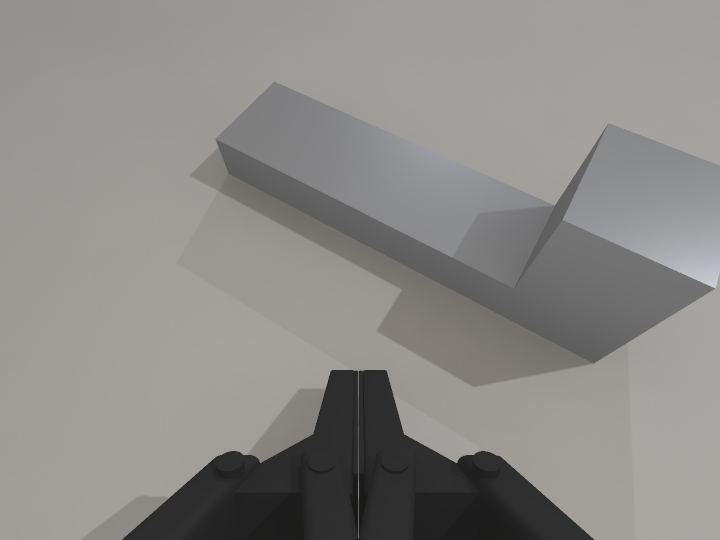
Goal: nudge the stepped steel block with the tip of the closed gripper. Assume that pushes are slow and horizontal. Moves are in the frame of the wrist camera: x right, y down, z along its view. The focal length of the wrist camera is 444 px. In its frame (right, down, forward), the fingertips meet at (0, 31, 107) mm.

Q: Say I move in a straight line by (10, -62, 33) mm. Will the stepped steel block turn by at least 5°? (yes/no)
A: yes

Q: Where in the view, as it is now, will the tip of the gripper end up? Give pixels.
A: (390, 172)

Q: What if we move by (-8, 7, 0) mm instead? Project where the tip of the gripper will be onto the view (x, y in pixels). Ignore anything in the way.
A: (323, 425)
